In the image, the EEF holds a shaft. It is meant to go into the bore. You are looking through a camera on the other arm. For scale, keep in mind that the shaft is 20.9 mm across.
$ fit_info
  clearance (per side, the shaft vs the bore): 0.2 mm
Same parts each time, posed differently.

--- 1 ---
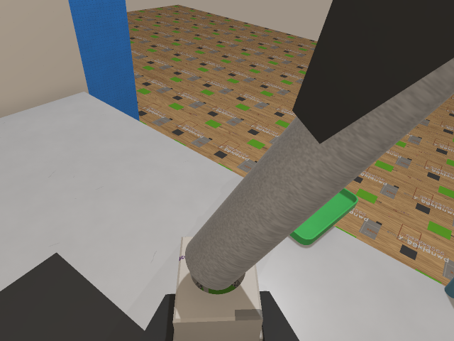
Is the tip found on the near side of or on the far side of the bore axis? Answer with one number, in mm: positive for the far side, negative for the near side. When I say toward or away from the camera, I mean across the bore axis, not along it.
-2.9
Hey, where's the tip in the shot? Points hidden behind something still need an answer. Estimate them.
[208, 263]
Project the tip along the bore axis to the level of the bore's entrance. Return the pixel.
[209, 275]

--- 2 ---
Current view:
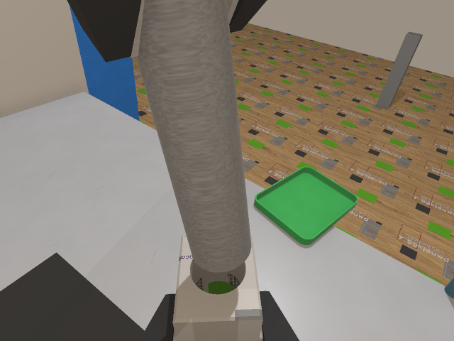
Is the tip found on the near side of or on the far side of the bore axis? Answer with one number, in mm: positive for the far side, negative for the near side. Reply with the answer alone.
-1.5
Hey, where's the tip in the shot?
[222, 250]
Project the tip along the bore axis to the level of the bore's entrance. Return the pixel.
[221, 271]

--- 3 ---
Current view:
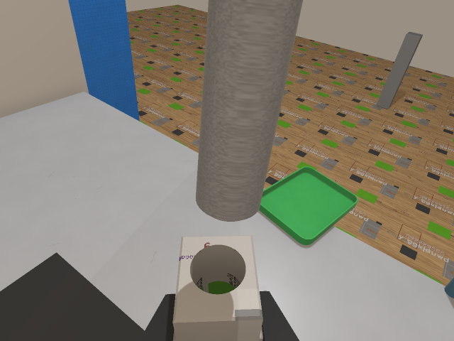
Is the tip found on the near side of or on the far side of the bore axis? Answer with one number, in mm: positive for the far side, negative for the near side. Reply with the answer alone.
3.5
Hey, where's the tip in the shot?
[227, 204]
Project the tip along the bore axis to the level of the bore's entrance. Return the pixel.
[226, 259]

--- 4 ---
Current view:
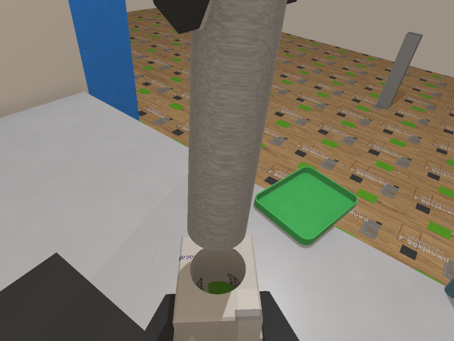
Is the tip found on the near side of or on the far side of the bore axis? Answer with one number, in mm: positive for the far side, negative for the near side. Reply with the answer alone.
4.3
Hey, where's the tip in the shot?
[216, 231]
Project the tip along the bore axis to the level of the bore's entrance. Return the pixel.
[216, 258]

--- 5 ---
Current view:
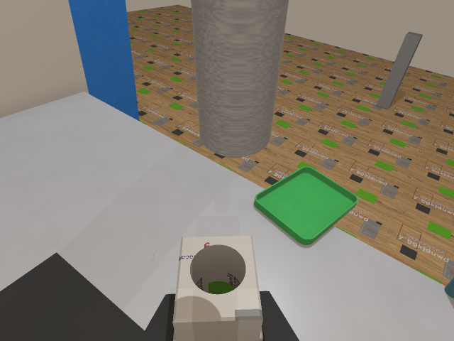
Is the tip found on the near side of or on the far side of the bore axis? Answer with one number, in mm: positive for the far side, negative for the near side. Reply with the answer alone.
10.6
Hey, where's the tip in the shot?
[234, 139]
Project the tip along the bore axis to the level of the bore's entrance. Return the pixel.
[231, 244]

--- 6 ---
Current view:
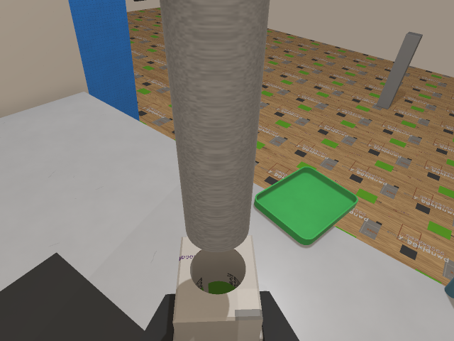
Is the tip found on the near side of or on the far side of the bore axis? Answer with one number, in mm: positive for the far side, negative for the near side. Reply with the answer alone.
0.0
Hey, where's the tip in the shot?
[217, 229]
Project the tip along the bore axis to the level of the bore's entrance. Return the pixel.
[218, 267]

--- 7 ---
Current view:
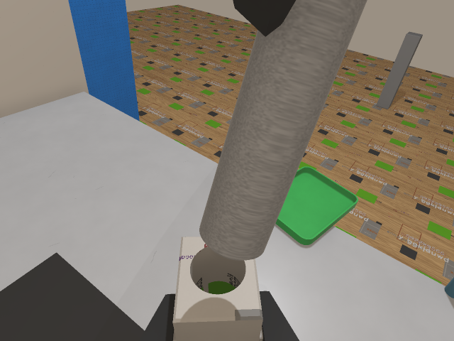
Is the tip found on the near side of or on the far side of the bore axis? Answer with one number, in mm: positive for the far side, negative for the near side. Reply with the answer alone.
-7.5
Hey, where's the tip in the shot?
[230, 241]
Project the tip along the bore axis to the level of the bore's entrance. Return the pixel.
[229, 286]

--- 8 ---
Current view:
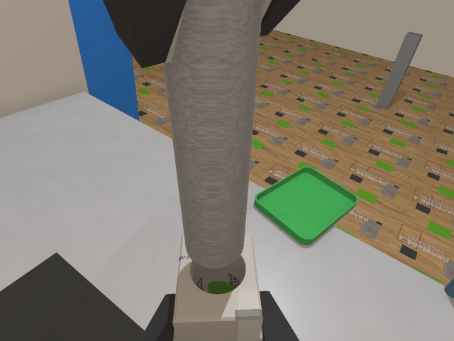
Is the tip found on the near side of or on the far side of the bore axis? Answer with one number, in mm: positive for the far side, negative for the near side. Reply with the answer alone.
1.8
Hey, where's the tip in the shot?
[214, 245]
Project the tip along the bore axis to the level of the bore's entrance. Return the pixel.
[215, 263]
